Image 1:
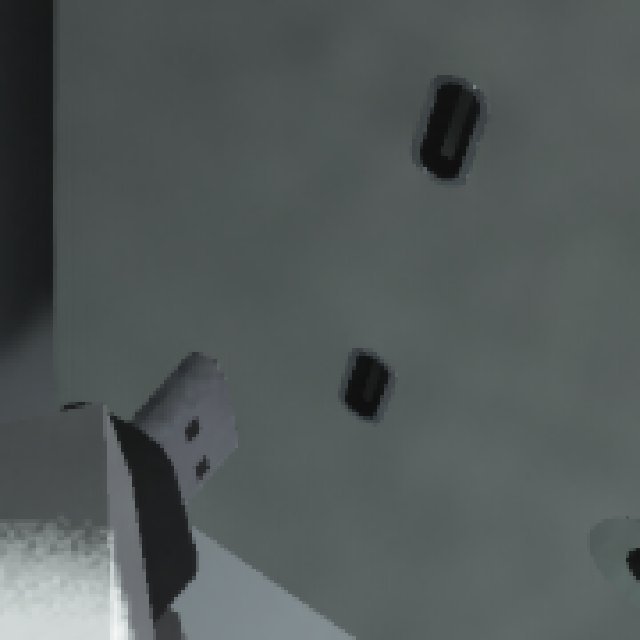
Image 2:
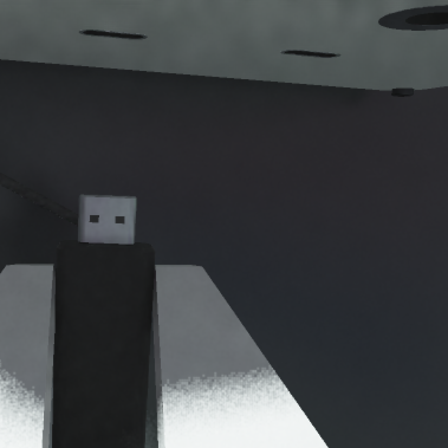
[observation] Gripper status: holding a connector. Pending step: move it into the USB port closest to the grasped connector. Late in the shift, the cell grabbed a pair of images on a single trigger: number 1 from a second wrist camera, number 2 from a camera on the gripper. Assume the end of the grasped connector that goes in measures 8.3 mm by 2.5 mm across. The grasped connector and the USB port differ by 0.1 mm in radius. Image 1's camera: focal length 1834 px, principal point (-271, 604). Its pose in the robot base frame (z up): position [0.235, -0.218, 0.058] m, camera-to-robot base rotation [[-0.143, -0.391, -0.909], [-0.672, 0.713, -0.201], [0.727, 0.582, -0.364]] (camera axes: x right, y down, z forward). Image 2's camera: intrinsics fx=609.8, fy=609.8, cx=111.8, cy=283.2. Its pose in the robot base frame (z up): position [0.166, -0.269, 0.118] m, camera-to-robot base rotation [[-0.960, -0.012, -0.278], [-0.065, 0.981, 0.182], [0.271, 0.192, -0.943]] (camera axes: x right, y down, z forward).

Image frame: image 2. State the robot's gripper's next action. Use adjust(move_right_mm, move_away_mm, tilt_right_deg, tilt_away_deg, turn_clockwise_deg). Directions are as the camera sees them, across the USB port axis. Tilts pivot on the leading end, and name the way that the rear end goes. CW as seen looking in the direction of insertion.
adjust(0.0, 0.1, 0, 0, 15)
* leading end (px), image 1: (216, 398)
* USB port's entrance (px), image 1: (449, 132)
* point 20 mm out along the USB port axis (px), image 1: (235, 374)
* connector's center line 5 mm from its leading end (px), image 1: (159, 461)
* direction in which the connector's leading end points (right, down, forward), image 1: [0.67, -0.72, 0.18]
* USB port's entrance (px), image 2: (113, 34)
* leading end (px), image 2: (107, 195)
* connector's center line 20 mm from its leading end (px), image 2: (102, 330)
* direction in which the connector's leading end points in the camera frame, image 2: [0.04, -0.98, -0.19]
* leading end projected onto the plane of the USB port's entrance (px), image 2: (113, 34)
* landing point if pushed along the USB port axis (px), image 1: (450, 132)
